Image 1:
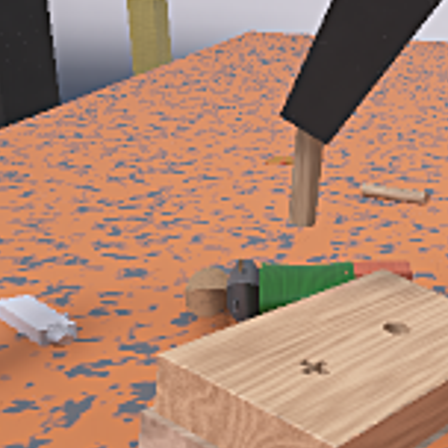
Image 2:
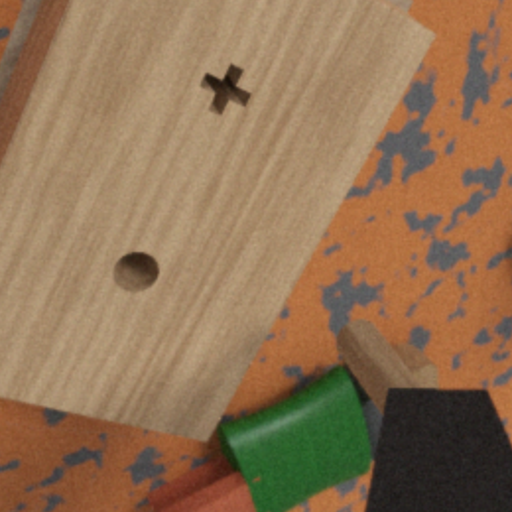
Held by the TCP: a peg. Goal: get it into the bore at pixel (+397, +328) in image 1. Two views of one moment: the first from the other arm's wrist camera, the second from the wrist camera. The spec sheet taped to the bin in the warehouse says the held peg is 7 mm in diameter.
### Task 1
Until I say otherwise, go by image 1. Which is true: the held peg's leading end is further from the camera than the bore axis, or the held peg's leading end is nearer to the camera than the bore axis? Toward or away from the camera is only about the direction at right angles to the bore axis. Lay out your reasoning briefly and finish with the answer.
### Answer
Image 1: tip at x=301, y=221, bore at x=397, y=328
Image 2: tip at x=356, y=338, bore at x=136, y=272
Let g be the gap along the axis, d the offset away from image 1's camera, and s the offset to the right in image 1
s ≈ -28.3 mm
In image 1 it looks 23.4 mm out along the axis: 0.89 g + 0.45 d + 0.03 s = 23.4
In image 2 it looks 20.6 mm out along the axis: 0.51 g + 0.85 d - 0.1 s = 20.6
Solving: g = 23.9 mm, d = 6.5 mm
So: Further

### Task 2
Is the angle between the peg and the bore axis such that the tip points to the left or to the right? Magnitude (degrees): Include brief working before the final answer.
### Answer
Tip at x=301, y=221
20 mm back along its center line: x=308, y=148
If it were straight, that would be at x=311, y=148
The difference has a component of 2.1 px to the left
At about 4.19 px/mm, that's 2.1 / 4.19 = 0.5 mm
Its back end leans asin(0.5 / 20) = 1° that way, so its tip points to the right
So: Right, 1°

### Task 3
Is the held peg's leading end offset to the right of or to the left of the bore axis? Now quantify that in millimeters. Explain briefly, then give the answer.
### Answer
Tip at x=301, y=221, bore at x=397, y=328
Gap along the axis ≈ 23.7 mm
Pushed straight in, it lands at x=291, y=302
Its miss has a component of 108.0 px to the left
Scale that way ≈ 3.82 px/mm
Offset = 108.0 / 3.82 = 28.3 mm
So: Left, 28.3 mm
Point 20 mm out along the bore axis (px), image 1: x=408, y=261
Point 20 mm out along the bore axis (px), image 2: x=162, y=339
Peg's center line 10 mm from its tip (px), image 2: x=382, y=373
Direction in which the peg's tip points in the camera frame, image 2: [-0.41, -0.54, 0.74]
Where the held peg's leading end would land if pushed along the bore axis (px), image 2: x=307, y=265

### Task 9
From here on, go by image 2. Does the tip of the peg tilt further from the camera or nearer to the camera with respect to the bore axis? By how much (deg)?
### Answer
Further, 1°
